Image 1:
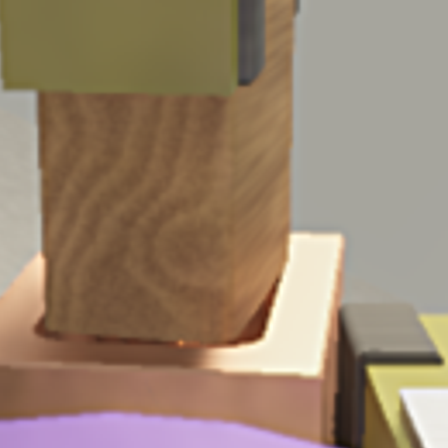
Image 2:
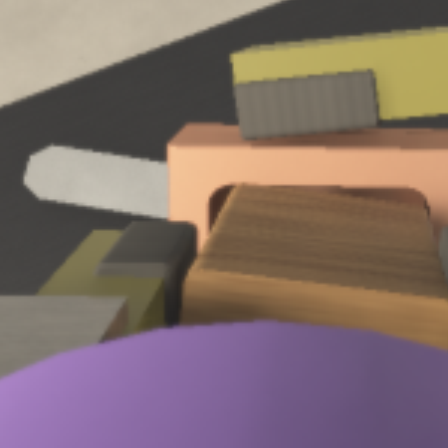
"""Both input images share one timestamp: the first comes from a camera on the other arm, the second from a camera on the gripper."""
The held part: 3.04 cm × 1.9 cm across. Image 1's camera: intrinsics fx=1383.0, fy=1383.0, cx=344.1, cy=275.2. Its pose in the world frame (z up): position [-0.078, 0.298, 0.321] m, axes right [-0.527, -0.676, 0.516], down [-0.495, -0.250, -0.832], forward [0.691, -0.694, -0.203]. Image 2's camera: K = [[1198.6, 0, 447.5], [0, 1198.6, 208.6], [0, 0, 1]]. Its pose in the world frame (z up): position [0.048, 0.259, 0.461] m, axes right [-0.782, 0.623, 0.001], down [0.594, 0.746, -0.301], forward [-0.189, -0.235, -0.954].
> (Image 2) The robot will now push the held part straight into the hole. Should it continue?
No. Turn the held part 6.5 deg counterclockwise, as seen from its tail end. Then push it straight in.
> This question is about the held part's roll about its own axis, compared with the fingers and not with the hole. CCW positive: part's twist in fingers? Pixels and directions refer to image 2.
-6.5°
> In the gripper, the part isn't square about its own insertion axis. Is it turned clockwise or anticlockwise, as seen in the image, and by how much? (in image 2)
clockwise, 6.5°
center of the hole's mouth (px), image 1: [171, 288]
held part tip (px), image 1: [177, 289]
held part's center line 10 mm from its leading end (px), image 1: [176, 198]
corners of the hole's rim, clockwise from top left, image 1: [99, 239], [291, 247], [262, 349], [23, 339]
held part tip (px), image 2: [324, 253]
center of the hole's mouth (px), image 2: [319, 257]
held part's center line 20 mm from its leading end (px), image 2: [320, 287]
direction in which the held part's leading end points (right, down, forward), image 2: [-0.08, -0.20, 0.98]
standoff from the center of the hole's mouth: 0.1 mm
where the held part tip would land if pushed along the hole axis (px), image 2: [324, 253]
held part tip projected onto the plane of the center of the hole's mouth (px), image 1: [177, 291]
